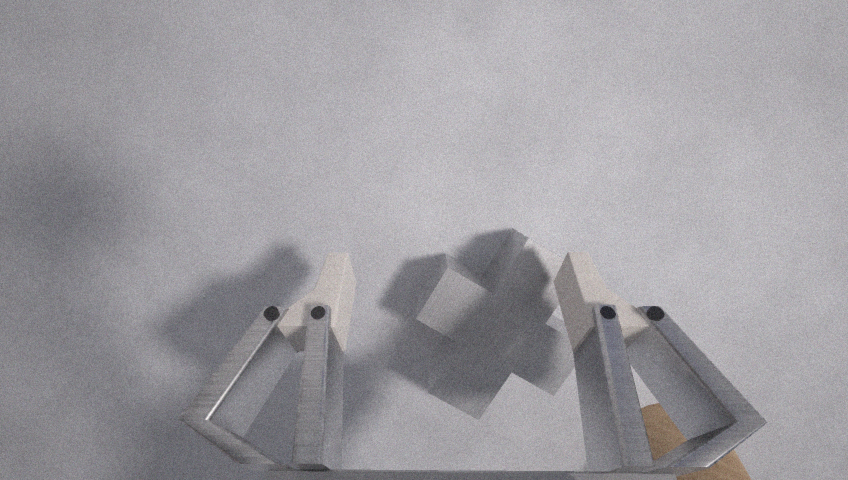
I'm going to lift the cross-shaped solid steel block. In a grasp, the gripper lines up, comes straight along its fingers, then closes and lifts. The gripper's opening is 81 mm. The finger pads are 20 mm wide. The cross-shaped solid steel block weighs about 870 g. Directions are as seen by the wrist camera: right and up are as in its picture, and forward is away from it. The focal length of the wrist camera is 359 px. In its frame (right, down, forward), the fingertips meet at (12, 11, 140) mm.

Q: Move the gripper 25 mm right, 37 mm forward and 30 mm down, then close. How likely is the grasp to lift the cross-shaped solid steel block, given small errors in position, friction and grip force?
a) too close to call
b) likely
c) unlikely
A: b
